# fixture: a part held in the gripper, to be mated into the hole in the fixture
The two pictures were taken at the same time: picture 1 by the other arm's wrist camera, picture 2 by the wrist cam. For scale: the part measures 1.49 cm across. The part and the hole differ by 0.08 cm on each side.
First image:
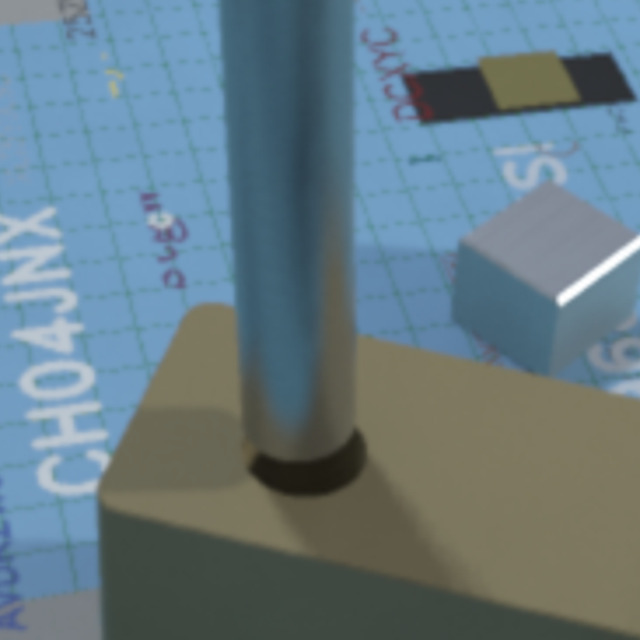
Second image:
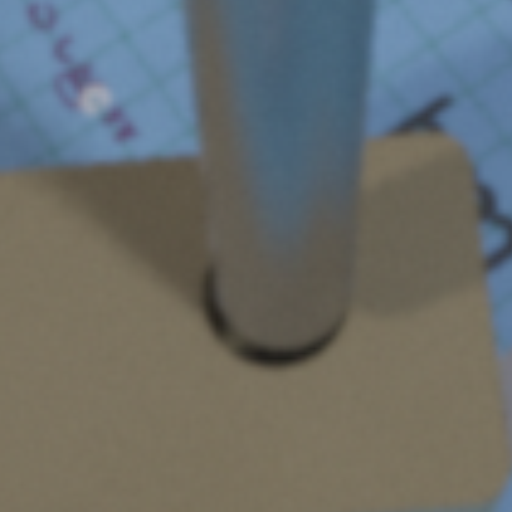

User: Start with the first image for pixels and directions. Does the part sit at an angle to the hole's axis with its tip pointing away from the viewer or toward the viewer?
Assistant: away
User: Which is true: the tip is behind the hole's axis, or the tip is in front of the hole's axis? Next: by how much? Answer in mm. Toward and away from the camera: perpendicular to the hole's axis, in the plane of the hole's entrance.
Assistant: behind, 1 mm
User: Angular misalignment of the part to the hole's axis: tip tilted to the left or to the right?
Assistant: right
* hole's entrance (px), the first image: (304,451)
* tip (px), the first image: (298,417)
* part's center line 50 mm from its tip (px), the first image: (290,121)
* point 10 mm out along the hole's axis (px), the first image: (307,396)
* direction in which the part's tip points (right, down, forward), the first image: [-0.05, 0.73, 0.68]
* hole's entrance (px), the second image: (276,292)
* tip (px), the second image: (284,281)
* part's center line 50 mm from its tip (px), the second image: (280,90)
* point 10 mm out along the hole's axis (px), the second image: (271,269)
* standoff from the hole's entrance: 6 mm
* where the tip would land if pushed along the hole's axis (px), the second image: (286,294)
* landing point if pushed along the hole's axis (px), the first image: (297,447)
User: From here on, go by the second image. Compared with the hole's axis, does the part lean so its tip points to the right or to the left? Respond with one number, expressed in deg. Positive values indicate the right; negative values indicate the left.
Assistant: -2
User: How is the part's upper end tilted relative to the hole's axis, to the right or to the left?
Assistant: right
